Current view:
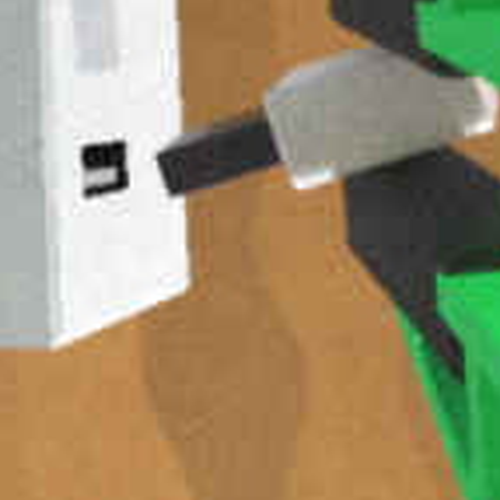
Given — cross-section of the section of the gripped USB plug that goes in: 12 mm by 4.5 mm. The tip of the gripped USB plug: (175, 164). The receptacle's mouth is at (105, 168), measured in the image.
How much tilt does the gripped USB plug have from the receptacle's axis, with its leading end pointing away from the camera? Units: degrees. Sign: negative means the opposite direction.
-2
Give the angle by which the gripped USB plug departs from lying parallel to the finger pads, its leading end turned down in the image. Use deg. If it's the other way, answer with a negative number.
+15
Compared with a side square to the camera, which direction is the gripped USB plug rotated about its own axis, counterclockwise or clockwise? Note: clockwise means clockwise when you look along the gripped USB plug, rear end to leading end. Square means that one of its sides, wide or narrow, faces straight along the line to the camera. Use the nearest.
Counterclockwise
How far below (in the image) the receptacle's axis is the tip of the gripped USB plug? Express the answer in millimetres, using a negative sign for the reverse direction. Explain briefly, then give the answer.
Leading end at (175, 164), receptacle at (105, 168)
Gap along the axis ≈ 6.7 mm
Pushed straight in, it lands at (110, 166)
Its miss has a component of 1.5 px up in the image
Scale that way ≈ 10.46 px/mm
Offset = 1.5 / 10.46 = 0.1 mm
Final answer: -0.1
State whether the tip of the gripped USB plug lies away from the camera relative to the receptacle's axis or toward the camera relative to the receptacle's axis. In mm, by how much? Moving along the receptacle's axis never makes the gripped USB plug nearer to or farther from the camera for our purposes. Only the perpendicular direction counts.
Away, 1.2 mm
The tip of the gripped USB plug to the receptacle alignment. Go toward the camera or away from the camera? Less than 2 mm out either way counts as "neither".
neither
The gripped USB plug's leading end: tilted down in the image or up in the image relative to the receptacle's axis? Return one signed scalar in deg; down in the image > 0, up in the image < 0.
+15
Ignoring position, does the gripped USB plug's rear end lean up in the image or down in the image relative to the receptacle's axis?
Up
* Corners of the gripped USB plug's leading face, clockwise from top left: (152, 154), (181, 131), (196, 174), (168, 200)
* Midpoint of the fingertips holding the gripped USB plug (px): (391, 82)
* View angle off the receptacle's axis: 69 deg
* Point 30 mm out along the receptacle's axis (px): (415, 159)
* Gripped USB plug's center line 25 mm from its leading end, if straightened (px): (436, 157)
